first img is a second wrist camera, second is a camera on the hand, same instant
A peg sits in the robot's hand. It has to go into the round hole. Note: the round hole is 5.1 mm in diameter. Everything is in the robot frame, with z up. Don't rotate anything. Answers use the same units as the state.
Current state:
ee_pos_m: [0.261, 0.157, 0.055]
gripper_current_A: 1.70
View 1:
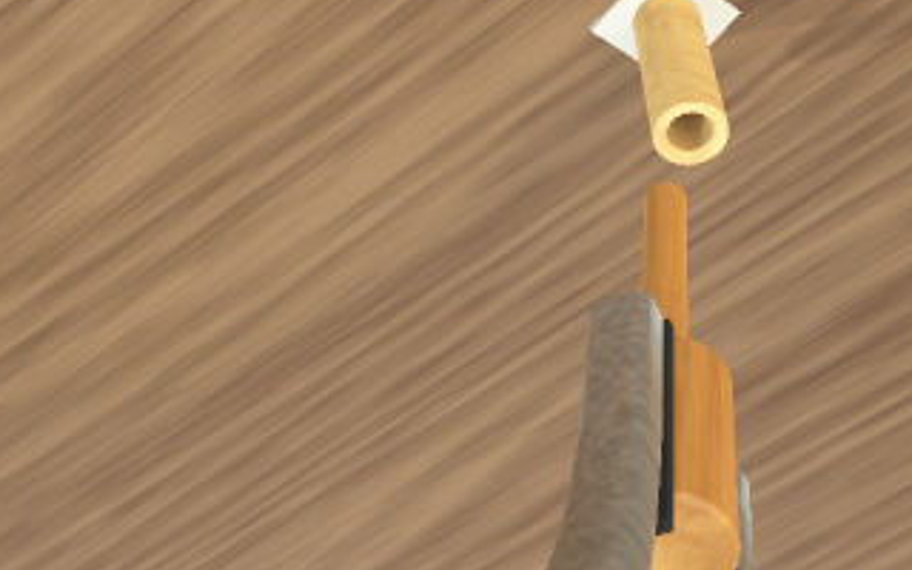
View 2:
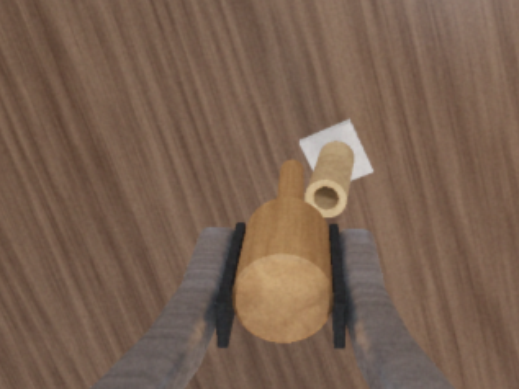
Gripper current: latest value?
1.70 A
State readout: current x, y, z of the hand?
[0.261, 0.157, 0.055]
